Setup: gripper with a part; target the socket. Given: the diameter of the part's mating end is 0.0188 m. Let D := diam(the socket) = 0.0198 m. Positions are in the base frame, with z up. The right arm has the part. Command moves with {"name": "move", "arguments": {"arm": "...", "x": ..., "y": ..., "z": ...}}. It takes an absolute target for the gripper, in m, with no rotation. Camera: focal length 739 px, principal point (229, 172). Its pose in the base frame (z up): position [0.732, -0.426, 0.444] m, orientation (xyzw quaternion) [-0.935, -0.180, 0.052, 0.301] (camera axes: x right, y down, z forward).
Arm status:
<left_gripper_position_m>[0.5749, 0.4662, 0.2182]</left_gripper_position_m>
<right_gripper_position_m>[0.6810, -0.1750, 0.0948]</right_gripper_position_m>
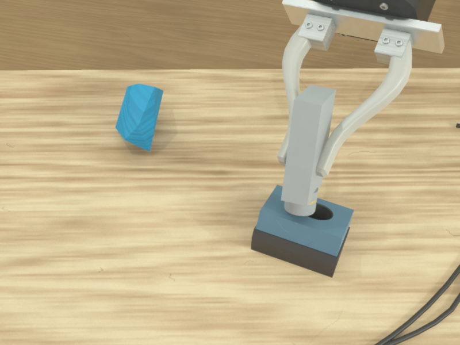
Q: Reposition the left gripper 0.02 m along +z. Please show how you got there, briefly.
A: Now at [0.5749, 0.4662, 0.2182]
Move by [0.0000, 0.0000, 0.0200]
x: 0.5749 + 0.0000 = 0.5749
y: 0.4662 + 0.0000 = 0.4662
z: 0.2182 + 0.0200 = 0.2382
Answer: {"name": "move", "arguments": {"arm": "left", "x": 0.5749, "y": 0.4662, "z": 0.2382}}
